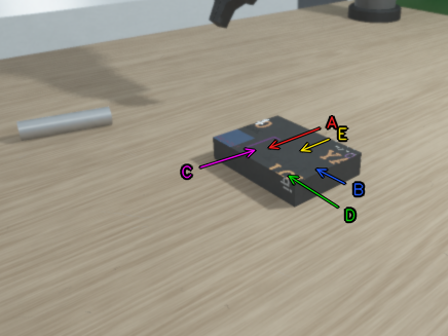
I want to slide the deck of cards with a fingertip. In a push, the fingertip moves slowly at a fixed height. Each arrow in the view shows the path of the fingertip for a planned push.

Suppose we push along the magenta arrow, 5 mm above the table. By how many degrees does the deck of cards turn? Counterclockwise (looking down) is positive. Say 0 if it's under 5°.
-33
